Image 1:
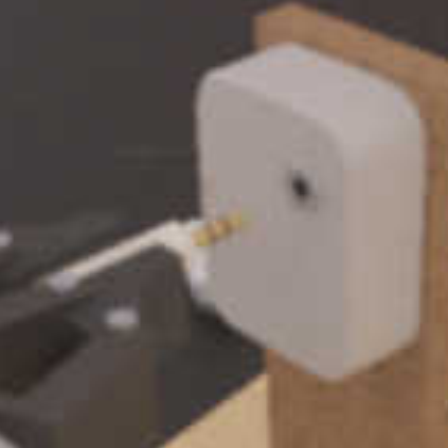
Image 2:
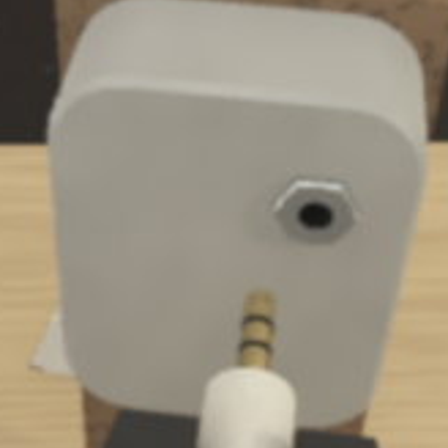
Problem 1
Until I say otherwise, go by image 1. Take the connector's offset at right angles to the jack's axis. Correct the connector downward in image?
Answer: No

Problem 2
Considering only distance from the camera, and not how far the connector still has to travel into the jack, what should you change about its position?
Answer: Move it closer to the camera
